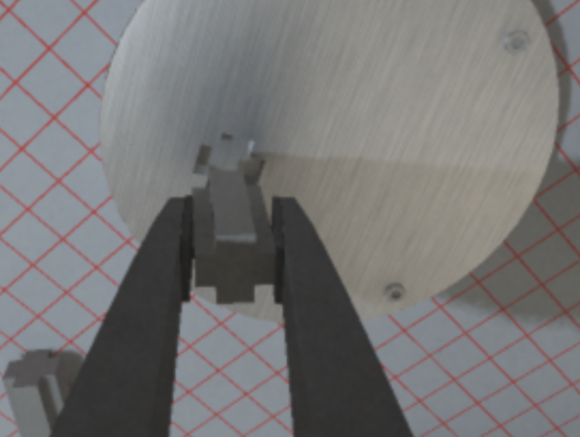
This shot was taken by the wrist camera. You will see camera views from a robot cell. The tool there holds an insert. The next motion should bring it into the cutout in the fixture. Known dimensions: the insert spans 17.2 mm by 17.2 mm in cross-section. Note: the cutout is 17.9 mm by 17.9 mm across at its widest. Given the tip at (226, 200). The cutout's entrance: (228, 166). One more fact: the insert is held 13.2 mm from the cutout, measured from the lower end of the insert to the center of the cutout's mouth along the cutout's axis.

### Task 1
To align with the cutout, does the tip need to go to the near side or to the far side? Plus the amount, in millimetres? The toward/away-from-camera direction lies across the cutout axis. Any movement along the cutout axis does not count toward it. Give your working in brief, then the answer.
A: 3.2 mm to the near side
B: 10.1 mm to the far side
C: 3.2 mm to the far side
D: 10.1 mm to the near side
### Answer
Tip at (226, 200), cutout at (228, 166)
Gap along the axis ≈ 13.2 mm
Pushed straight in, it lands at (225, 177)
Its miss has a component of 10.6 px to the far side
Scale that way ≈ 3.34 px/mm
Offset = 10.6 / 3.34 = 3.2 mm
=> A

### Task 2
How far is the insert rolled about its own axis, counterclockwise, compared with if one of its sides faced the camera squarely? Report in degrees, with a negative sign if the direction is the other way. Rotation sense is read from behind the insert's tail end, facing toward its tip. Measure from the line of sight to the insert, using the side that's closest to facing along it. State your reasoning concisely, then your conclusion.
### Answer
Across its tip, its midline runs from (192, 201) to (259, 199)
Square to the camera, that would run from (192, 205) to (259, 196)
So it's rolled about 7° clockwise
=> -7

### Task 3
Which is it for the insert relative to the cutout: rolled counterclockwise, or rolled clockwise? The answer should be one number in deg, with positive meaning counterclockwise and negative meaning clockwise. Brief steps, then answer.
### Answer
Across its tip, its midline runs from (192, 201) to (259, 199)
Matched to the cutout, that would run from (193, 193) to (258, 207)
So it's rolled about 16° counterclockwise
=> 16

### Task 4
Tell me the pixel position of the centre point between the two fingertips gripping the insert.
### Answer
(232, 224)

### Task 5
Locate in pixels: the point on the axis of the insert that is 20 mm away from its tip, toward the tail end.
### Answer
(232, 243)

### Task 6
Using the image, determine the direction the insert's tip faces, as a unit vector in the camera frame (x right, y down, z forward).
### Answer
[-0.04, -0.42, 0.91]

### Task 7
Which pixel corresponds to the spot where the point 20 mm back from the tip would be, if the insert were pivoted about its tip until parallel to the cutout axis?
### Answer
(226, 243)

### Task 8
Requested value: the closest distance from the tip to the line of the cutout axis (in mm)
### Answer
3.3
